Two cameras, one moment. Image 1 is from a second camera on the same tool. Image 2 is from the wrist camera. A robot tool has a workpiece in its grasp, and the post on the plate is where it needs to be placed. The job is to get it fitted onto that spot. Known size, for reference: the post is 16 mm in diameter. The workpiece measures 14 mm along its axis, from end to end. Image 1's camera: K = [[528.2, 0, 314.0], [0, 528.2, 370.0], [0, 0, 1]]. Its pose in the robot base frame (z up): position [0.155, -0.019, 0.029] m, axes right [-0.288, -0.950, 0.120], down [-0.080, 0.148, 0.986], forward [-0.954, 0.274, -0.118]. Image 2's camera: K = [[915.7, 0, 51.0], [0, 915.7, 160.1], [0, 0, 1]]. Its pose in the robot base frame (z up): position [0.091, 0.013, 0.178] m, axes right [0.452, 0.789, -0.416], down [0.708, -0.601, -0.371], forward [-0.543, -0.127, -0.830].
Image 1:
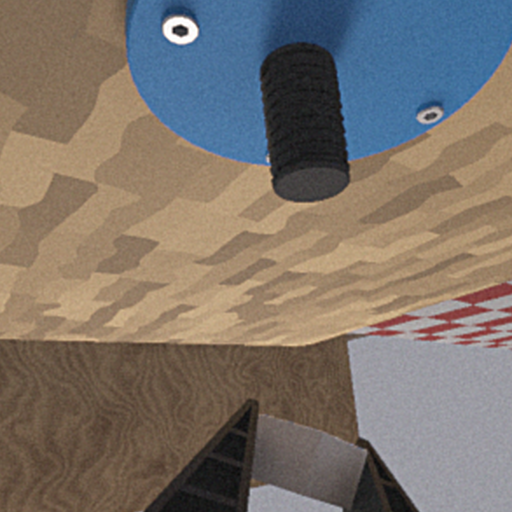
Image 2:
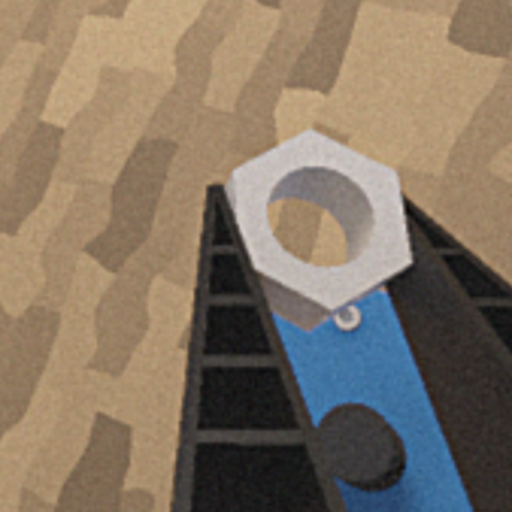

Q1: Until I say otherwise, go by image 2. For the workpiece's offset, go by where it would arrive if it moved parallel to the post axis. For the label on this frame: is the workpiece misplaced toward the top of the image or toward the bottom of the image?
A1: Top
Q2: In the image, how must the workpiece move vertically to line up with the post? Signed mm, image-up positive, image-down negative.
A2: -26.4 mm
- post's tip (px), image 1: [312, 186]
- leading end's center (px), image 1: [308, 433]
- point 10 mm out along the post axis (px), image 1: [318, 235]
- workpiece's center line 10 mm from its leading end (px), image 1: [294, 474]
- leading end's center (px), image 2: [297, 244]
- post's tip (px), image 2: [353, 442]
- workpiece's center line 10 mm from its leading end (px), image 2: [314, 223]
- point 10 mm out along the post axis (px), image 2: [346, 436]
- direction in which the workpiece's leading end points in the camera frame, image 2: [-0.02, 0.41, 0.91]
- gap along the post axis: 47.5 mm
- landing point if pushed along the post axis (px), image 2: [341, 311]
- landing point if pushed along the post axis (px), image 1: [285, 238]
